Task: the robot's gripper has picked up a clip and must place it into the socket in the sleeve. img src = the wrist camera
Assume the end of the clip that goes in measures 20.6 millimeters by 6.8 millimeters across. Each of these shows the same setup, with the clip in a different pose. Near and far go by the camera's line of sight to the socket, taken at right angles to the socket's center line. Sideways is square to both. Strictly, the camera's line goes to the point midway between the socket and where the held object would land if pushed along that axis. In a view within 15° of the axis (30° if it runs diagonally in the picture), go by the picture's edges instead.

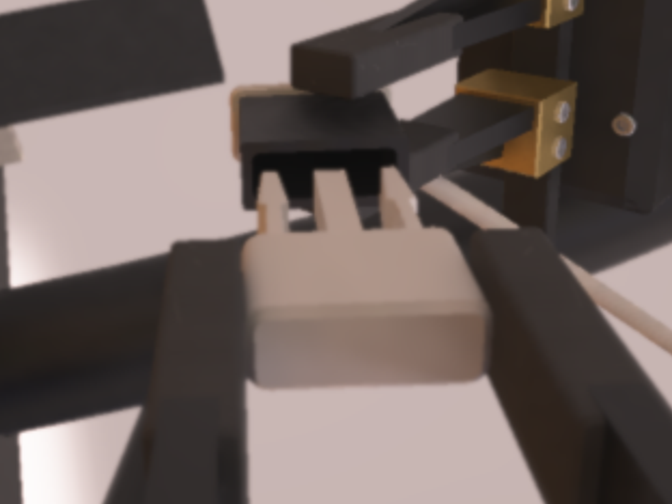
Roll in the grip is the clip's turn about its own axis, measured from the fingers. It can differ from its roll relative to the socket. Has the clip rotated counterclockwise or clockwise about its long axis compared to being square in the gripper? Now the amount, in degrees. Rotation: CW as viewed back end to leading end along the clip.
0.0 degrees
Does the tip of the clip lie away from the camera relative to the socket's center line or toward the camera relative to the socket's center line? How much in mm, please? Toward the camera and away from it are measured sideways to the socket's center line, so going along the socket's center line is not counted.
0.0 mm
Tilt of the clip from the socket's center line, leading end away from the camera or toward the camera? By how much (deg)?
0.0 degrees
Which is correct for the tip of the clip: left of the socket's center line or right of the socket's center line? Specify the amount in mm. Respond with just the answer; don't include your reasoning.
0.0 mm

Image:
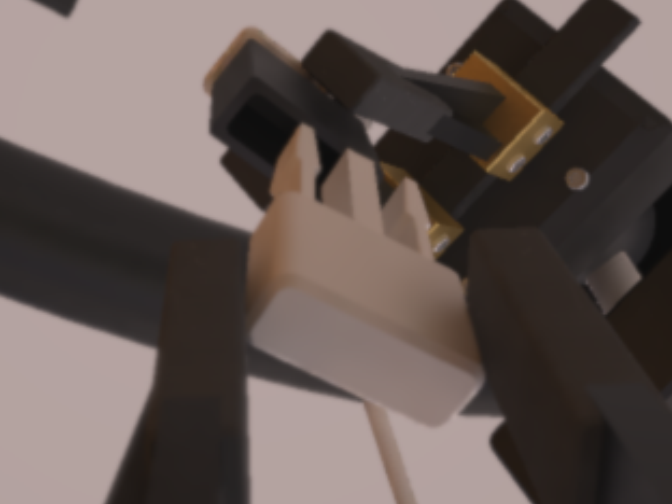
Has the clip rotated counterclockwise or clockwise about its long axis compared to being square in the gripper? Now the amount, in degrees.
clockwise, 30.4 degrees
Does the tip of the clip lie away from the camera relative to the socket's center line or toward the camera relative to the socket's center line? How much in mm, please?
away, 2.6 mm
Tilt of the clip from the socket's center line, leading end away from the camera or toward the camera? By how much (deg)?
toward, 4.6 degrees
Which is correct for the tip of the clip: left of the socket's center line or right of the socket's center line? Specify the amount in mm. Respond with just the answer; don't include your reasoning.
right, 6.2 mm

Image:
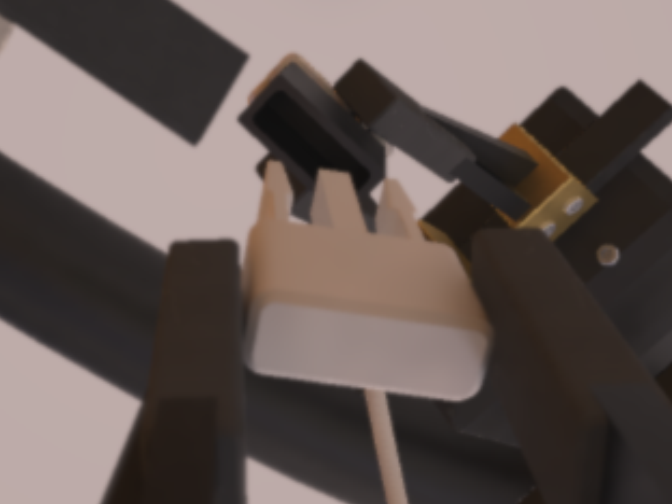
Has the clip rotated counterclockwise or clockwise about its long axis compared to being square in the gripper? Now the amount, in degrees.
clockwise, 11.3 degrees
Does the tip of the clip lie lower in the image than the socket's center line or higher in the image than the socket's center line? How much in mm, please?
lower, 1.9 mm
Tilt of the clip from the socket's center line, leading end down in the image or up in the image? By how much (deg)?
up, 9.4 degrees
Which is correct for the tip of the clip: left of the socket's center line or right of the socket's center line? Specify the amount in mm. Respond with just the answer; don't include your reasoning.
right, 4.4 mm

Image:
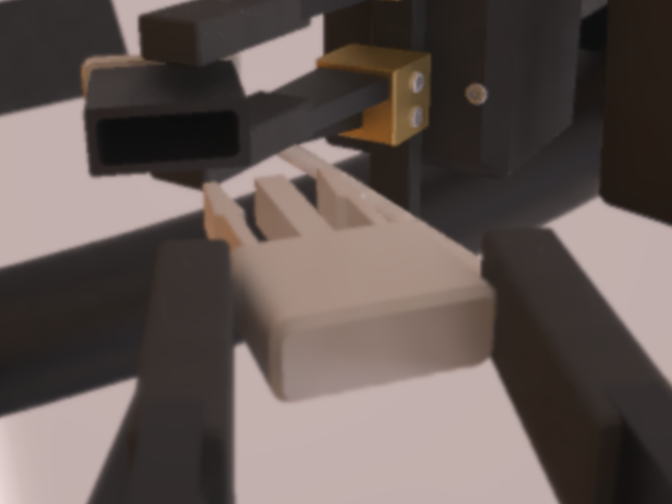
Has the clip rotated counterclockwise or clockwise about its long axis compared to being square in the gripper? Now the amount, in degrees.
0.0 degrees
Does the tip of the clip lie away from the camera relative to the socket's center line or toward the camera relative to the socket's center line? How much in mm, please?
away, 7.1 mm
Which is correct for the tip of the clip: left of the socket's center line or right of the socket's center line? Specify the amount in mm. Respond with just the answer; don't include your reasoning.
right, 12.3 mm

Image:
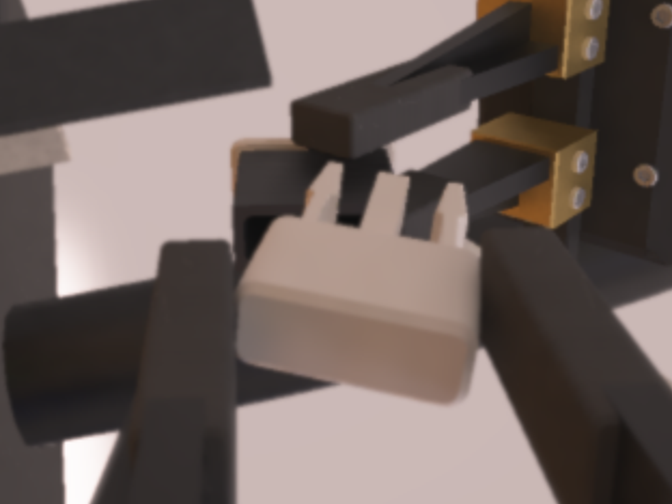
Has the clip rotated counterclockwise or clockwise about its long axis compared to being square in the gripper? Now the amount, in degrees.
clockwise, 7.0 degrees
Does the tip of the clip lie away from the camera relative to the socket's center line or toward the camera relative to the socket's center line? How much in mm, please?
toward, 6.2 mm
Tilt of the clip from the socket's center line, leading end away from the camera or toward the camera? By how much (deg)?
away, 2.4 degrees
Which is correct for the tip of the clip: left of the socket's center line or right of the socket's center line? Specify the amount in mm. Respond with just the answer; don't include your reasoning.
right, 11.3 mm

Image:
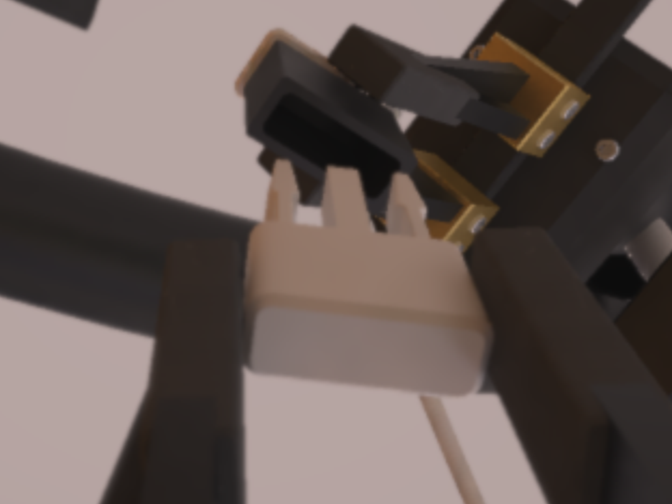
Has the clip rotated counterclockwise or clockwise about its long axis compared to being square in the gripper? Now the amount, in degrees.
clockwise, 8.6 degrees
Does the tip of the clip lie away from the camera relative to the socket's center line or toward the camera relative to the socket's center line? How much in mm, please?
away, 2.4 mm
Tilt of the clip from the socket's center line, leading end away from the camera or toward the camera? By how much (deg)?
toward, 0.2 degrees
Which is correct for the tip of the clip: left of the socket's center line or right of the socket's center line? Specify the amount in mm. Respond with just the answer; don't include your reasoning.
left, 0.8 mm

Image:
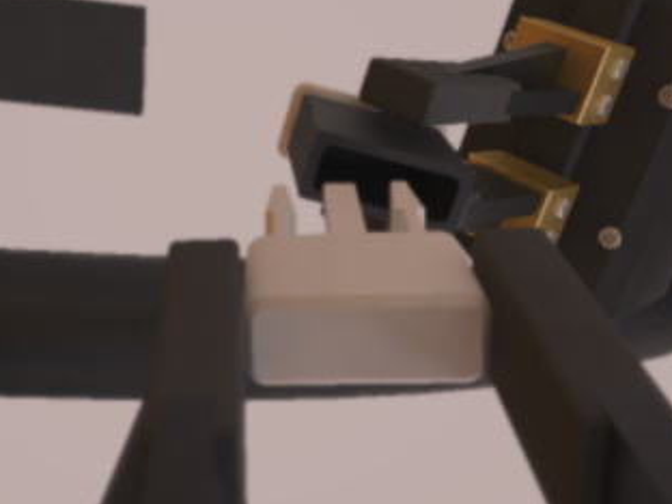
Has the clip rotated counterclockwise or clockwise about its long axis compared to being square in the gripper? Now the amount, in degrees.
0.0 degrees
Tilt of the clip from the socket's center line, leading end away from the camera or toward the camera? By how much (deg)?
away, 2.2 degrees
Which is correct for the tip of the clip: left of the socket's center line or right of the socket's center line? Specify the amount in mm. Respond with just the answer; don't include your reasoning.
left, 7.5 mm

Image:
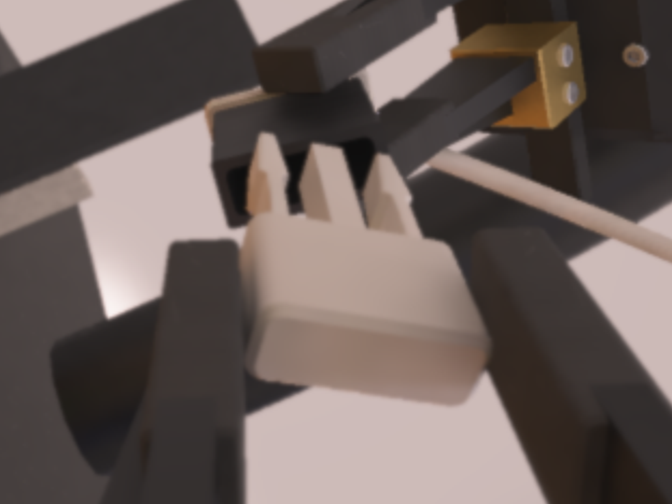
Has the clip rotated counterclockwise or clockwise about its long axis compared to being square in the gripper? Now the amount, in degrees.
clockwise, 15.1 degrees
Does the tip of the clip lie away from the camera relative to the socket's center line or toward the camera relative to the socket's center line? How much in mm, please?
toward, 1.8 mm
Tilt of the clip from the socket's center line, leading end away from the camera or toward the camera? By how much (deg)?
toward, 8.2 degrees
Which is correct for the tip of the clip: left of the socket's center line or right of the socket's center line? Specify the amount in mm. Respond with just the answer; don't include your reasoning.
right, 2.5 mm
